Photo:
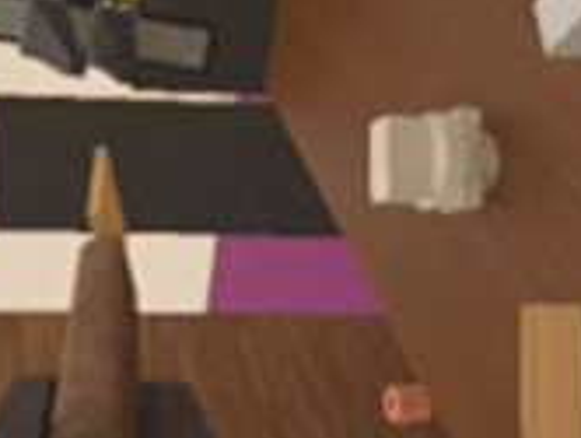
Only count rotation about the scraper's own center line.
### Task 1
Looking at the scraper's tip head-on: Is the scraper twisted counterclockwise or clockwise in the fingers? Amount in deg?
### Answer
clockwise, 16°
